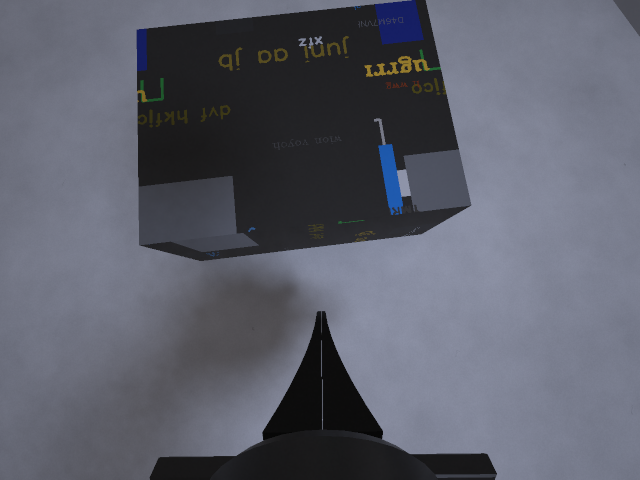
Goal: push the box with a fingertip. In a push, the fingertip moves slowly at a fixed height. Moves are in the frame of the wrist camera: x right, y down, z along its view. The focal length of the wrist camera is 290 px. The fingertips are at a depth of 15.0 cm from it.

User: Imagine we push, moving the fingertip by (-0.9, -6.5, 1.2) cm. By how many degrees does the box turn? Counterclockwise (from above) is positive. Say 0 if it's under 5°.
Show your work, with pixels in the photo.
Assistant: The push goes from (321, 315) to (305, 193).
In the photo, it goes mostly up.
The center of mass is at (298, 146). Projected to the push's height, it's at (297, 139).
The push's line passes through the center of mass.
Pushing up, through the center of mass, slides it with almost no turn.
Answer: 0
